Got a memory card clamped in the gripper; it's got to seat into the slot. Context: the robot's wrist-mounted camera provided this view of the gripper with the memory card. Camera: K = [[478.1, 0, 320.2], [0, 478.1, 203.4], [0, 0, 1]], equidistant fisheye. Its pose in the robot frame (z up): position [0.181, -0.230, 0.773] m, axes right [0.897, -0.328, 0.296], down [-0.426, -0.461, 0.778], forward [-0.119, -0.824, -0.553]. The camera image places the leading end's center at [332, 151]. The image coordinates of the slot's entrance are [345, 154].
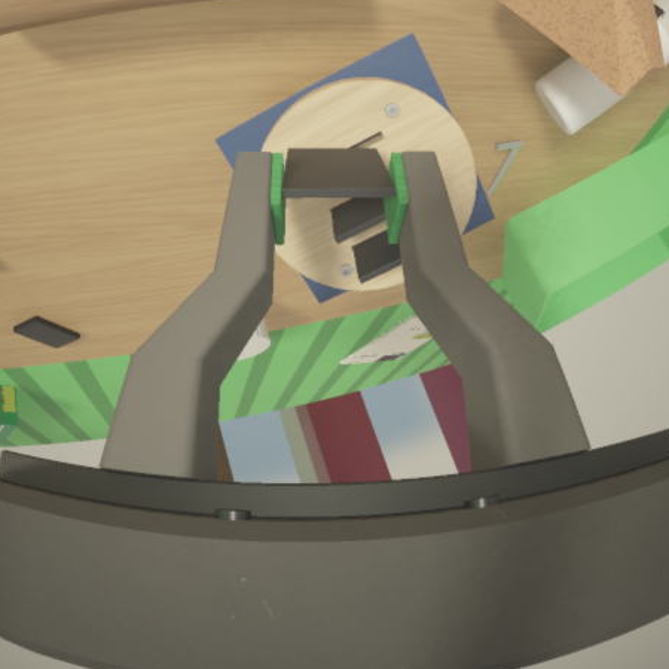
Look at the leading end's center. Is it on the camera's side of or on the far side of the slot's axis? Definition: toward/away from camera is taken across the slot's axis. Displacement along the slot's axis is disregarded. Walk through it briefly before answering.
Leading end at [332, 151], slot at [345, 154]
Gap along the axis ≈ 8.6 mm
Pushed straight in, it lands at [330, 143]
Its miss has a component of 14.3 px towards the camera
Scale that way ≈ 3.31 px/mm
Offset = 14.3 / 3.31 = 4.3 mm
Answer: Camera's side
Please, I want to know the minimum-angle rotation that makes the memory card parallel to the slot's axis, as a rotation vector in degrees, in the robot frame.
[0, 0, 0]
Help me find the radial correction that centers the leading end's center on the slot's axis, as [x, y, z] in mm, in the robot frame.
[2.3, -4.0, 3.0]
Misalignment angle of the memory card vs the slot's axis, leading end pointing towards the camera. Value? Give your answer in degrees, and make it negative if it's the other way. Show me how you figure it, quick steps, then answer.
Leading end at [332, 151]
30 mm back along its center line: [338, 190]
If it were straight, that would be at [338, 190]
The difference has a component of 0.0 px away from the camera
At about 4.41 px/mm, that's 0.0 / 4.41 = 0.0 mm
Its tail end leans asin(0.0 / 30) = 0° that way
Answer: 0
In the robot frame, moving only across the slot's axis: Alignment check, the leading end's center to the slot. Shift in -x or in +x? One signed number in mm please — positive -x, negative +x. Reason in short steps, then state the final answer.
Move right ≈ 3.4 mm, along [0.97, -0.18, 0.16]
Move away from the camera ≈ 4.3 mm, along [-0.24, -0.79, 0.56]
x: 3.4 × 0.97 + 4.3 × -0.24 = 2.3 mm
Answer: -2.3
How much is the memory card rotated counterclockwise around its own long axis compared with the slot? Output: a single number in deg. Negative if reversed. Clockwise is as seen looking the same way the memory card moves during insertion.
-28
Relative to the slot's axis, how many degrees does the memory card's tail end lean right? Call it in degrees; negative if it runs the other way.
0
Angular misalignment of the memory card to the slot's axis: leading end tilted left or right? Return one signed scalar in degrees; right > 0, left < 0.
0
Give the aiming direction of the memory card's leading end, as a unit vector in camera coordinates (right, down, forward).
[-0.02, -0.38, 0.93]
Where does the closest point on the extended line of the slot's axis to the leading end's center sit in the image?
[347, 163]
